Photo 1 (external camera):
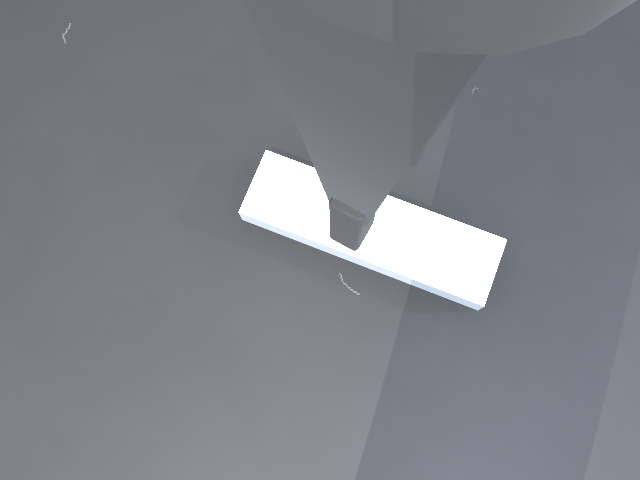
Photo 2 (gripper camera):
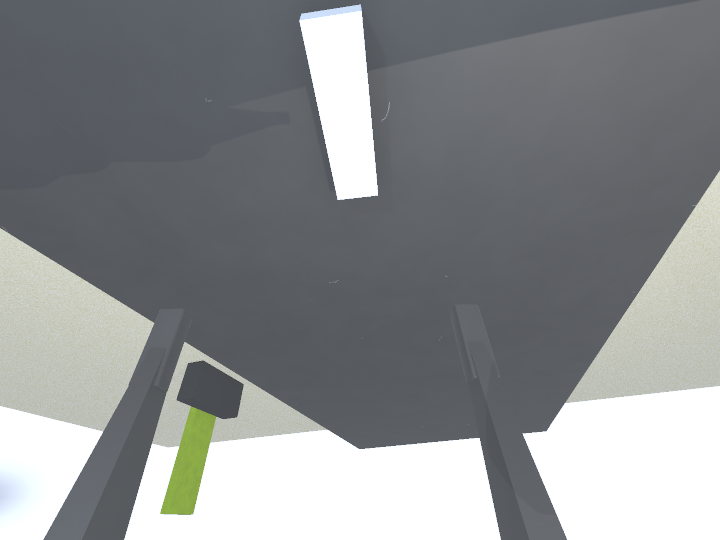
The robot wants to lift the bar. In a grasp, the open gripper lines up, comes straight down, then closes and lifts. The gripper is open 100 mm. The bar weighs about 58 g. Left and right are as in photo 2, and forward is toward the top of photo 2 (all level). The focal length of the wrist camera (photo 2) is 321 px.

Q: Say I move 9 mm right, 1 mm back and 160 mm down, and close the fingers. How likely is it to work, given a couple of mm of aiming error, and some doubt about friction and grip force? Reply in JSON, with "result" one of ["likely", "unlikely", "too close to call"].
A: {"result": "too close to call"}
